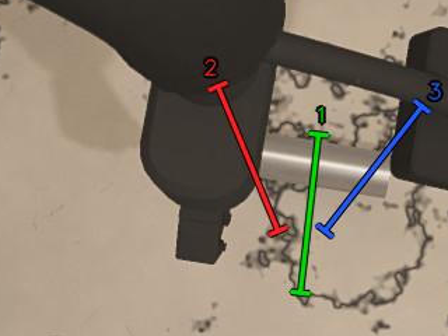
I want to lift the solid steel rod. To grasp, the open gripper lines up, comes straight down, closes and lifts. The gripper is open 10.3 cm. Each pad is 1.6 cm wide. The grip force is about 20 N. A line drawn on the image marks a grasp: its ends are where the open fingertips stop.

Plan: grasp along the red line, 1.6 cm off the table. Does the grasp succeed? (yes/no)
no
